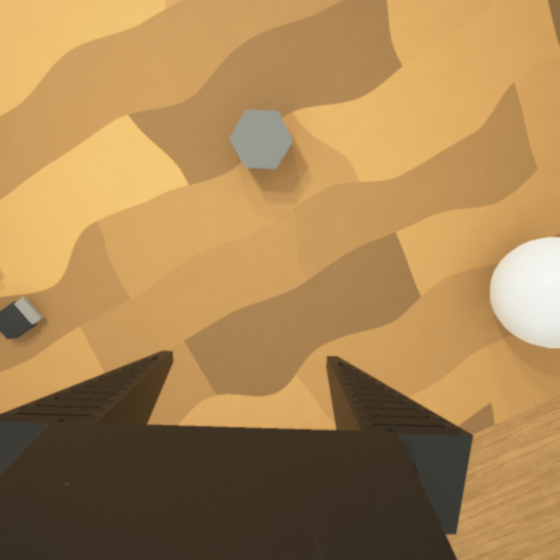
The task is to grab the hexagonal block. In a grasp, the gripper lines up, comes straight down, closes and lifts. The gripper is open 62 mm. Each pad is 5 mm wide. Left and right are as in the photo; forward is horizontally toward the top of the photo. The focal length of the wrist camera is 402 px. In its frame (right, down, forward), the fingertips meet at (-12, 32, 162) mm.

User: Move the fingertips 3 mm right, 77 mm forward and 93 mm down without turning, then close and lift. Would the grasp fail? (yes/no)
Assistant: yes
